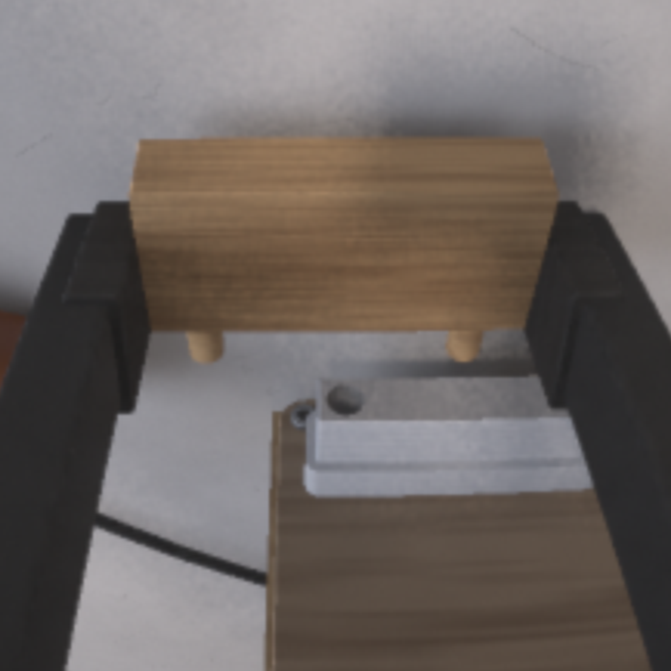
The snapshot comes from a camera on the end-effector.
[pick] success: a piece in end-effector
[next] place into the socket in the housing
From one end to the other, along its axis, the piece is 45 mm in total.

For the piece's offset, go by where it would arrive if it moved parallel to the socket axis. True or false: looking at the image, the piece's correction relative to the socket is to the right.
True
